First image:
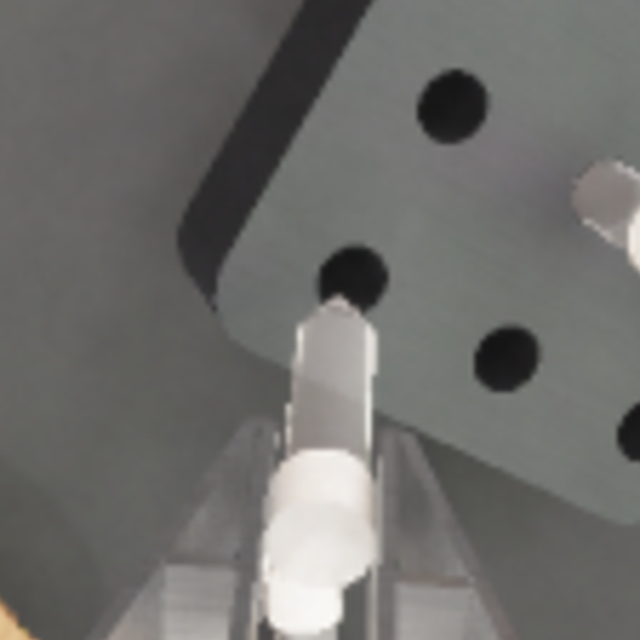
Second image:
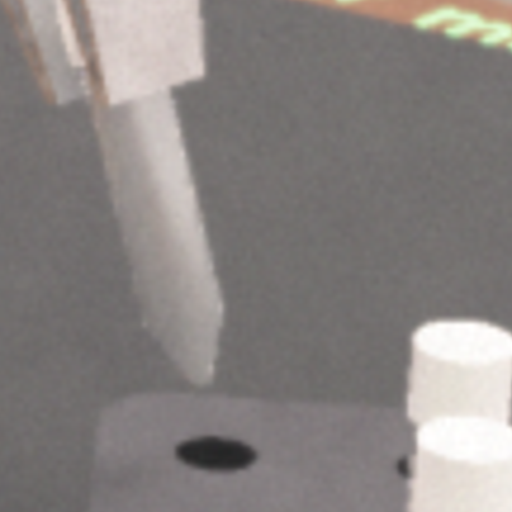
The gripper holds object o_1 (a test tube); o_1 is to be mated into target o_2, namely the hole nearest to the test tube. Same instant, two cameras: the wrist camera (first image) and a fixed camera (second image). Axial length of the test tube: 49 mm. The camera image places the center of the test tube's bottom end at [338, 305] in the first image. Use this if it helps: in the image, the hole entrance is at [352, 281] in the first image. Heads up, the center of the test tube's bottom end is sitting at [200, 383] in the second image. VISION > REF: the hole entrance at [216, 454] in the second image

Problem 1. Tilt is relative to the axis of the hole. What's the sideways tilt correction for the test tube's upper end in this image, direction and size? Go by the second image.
Right, 18°
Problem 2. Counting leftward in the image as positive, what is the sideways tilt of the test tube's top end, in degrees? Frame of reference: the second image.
18°
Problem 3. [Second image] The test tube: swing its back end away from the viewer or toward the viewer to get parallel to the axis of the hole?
Toward
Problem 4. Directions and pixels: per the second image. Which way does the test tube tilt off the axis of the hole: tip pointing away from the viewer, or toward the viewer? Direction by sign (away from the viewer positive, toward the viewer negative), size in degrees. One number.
-12
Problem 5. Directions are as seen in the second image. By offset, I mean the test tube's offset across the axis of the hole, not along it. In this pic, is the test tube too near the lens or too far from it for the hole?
Too far
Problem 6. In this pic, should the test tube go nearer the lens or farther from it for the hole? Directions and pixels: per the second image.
Nearer
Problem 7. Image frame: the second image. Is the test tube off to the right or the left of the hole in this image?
The left
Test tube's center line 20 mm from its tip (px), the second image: [160, 220]
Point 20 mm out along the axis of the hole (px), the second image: [228, 297]
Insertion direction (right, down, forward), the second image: [-0.05, 0.86, 0.50]
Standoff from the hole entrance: 7.4 mm
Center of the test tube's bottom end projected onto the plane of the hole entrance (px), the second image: [196, 440]
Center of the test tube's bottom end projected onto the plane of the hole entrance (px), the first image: [321, 286]
